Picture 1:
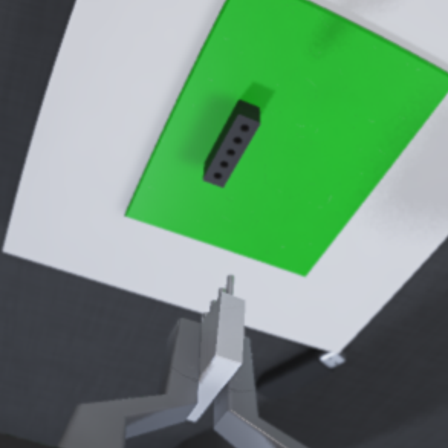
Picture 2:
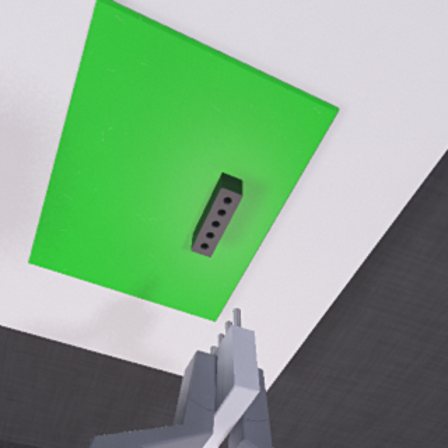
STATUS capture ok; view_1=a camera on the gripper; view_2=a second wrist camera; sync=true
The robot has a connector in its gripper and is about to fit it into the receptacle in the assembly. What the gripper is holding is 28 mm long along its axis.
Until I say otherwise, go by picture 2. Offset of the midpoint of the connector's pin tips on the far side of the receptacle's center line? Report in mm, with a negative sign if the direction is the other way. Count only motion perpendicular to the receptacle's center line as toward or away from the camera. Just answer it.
-6

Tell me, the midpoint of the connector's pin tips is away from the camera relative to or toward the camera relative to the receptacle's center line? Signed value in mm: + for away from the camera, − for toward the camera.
-6

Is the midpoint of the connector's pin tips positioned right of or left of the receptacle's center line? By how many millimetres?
right, 3 mm

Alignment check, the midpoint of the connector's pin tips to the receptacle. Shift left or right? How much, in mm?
left, 3 mm
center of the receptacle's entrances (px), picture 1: [230, 152]
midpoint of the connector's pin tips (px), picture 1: [214, 302]
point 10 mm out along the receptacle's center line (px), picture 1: [230, 171]
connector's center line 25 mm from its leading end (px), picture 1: [205, 382]
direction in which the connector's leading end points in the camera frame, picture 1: [0.04, -0.73, 0.68]
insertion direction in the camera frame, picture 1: [-0.01, -0.75, 0.66]
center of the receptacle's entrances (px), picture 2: [215, 224]
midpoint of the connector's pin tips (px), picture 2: [221, 335]
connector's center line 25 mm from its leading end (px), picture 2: [223, 413]
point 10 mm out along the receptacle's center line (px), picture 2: [215, 242]
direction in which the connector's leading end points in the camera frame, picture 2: [-0.07, -0.73, 0.68]
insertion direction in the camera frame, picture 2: [-0.03, -0.71, 0.70]
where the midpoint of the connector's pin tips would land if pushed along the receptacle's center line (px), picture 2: [224, 210]
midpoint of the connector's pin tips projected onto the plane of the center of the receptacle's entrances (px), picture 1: [220, 166]
